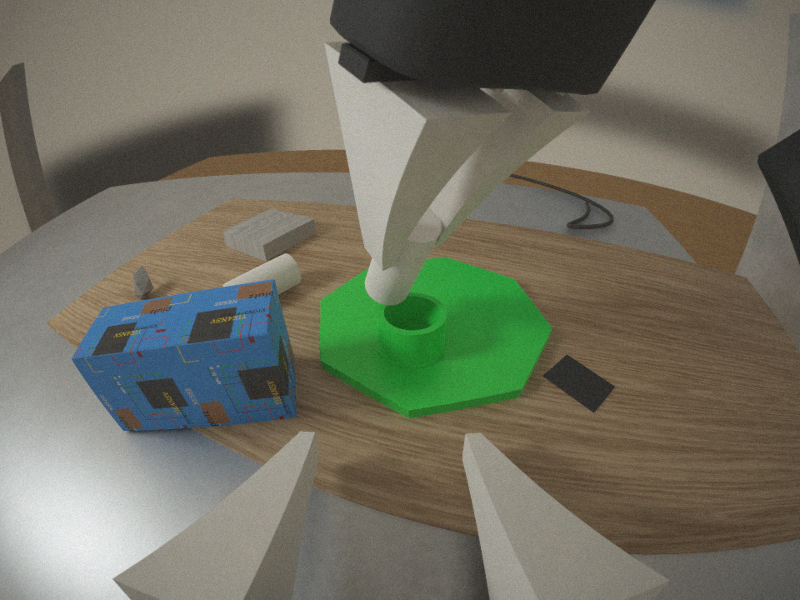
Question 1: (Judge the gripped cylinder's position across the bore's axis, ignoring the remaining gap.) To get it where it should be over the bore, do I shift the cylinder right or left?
right
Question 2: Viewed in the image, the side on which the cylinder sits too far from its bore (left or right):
Left
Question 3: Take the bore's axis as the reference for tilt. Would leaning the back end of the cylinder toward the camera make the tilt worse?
Yes
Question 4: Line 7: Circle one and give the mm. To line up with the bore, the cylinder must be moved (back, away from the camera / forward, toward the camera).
Forward, toward the camera, 16.1 mm
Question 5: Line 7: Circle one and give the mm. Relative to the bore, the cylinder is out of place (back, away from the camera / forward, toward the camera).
Back, away from the camera, 16.1 mm
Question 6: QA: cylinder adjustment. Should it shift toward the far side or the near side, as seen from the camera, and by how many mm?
Near side, 16.1 mm
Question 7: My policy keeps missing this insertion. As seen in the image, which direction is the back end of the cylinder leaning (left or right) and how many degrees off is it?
Right, 15.3 degrees
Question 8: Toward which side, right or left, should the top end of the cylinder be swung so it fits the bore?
left
